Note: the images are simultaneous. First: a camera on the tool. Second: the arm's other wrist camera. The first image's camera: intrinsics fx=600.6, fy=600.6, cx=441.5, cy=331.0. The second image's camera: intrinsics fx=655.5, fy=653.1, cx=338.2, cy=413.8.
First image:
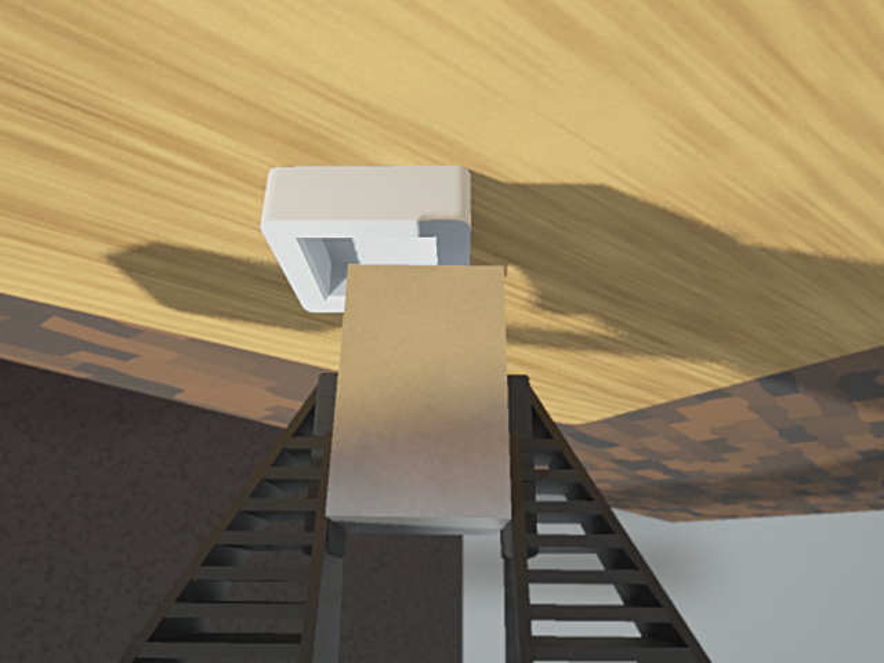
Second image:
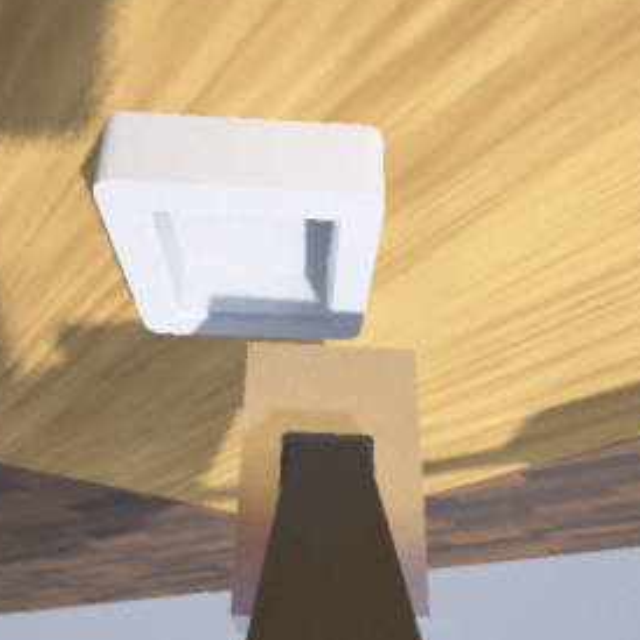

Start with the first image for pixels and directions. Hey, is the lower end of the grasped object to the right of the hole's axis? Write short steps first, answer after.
Tip at (427, 300), hole at (376, 272)
Gap along the axis ≈ 14.0 mm
Pushed straight in, it lands at (429, 239)
Its miss has a component of 50.8 px to the right
Scale that way ≈ 4.63 px/mm
Offset = 50.8 / 4.63 = 11.0 mm
=> yes
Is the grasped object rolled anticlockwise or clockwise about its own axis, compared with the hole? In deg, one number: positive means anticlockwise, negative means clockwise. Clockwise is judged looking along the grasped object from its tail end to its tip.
-1
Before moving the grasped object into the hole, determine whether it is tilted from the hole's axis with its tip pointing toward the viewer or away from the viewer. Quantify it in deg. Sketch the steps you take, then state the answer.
Tip at (427, 300)
30 mm back along its center line: (423, 452)
If it were straight, that would be at (423, 452)
The difference has a component of 0.1 px toward the viewer
At about 1.24 px/mm, that's 0.1 / 1.24 = 0.1 mm
Its tail end leans asin(0.1 / 30) = 0° that way
=> 0°
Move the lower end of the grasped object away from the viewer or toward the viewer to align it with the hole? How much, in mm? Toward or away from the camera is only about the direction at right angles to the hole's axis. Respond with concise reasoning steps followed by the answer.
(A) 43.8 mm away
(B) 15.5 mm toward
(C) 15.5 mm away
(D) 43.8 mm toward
The first image: tip at (427, 300), hole at (376, 272)
The second image: tip at (326, 382), hole at (248, 274)
Let g be the gap along the axis, d the offset away from the first image's camera, and s the offset to the right in the first image
s ≈ 11.0 mm
In the first image it looks 4.6 mm out along the axis: 0.88 g + 0.48 d - 0.02 s = 4.6
In the second image it looks 15.4 mm across the axis (right is positive): -1.0 d - 0.01 s = 15.4
Solving: g = 13.9 mm, d = -15.5 mm
=> C
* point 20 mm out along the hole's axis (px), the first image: (371, 354)
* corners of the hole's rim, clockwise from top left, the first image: (301, 240), (435, 239), (439, 300), (328, 300)
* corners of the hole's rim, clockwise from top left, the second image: (149, 215), (334, 224), (325, 320), (178, 314)
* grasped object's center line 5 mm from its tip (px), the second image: (326, 407)
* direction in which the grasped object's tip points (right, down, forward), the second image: [0.00, -0.92, 0.40]
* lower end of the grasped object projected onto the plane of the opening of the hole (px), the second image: (327, 316)
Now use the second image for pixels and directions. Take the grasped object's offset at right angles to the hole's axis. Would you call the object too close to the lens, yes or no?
No
